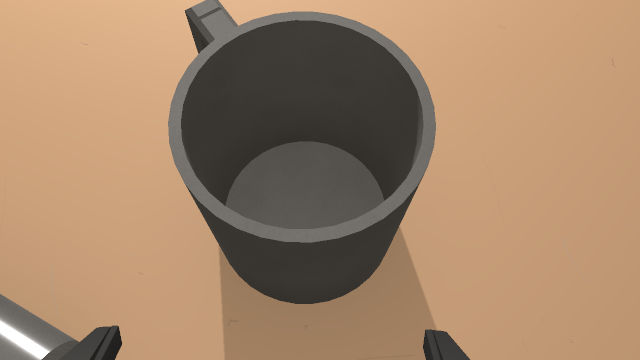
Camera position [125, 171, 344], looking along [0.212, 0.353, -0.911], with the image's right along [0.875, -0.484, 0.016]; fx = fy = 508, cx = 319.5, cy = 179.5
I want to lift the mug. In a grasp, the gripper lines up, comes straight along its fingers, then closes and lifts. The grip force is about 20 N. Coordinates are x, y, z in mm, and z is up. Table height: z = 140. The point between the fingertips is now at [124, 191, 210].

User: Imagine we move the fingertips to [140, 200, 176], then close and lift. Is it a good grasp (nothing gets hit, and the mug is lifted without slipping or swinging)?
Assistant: No
